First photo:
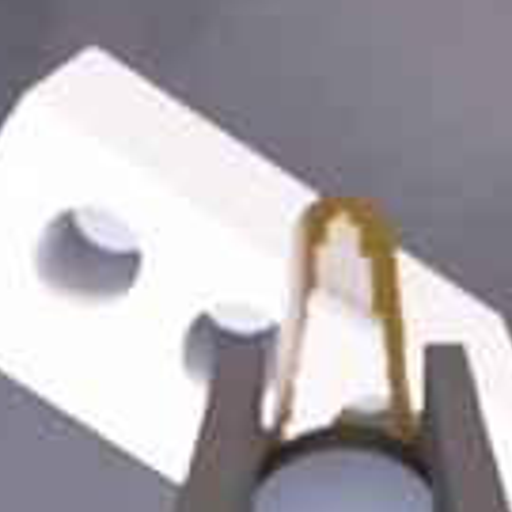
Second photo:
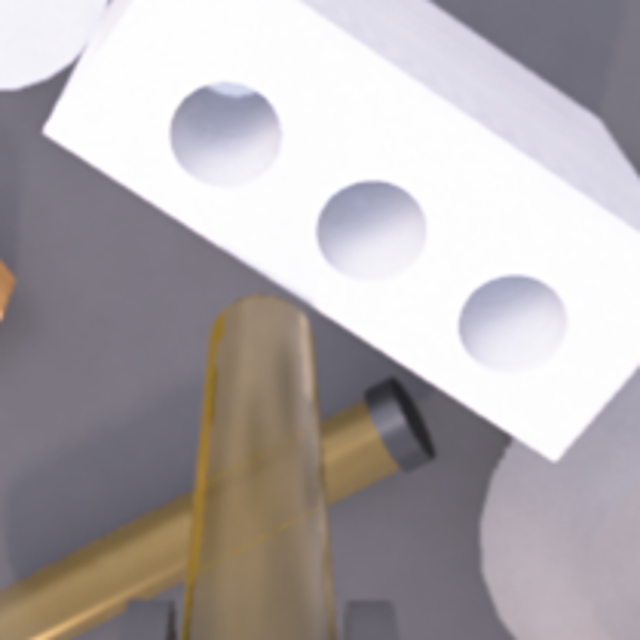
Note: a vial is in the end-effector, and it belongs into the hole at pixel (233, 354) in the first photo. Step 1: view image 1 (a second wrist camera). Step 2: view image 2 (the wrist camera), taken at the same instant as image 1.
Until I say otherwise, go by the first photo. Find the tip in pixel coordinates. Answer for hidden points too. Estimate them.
(341, 243)
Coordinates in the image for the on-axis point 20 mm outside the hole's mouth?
(226, 400)
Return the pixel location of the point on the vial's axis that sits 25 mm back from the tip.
(341, 303)
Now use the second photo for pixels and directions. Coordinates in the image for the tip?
(261, 340)
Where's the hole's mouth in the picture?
(371, 231)
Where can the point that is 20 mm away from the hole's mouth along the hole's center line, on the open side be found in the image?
(382, 303)
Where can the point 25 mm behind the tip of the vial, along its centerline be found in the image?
(260, 435)
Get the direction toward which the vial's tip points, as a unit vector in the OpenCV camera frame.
[0.00, -0.21, 0.98]
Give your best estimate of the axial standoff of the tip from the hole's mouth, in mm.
1.4
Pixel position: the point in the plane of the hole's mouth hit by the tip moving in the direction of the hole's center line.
(261, 335)
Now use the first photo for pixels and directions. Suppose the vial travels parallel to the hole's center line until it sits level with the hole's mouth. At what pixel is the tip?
(341, 240)
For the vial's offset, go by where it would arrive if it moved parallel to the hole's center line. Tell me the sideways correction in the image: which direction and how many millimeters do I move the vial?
Left, 13.6 mm
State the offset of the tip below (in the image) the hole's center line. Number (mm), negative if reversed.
-14.8
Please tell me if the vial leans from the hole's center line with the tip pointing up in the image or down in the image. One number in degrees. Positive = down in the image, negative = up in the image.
-4
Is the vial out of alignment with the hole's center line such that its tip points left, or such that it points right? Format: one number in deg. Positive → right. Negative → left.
+1
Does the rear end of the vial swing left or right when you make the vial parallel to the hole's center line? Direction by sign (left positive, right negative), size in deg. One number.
-1
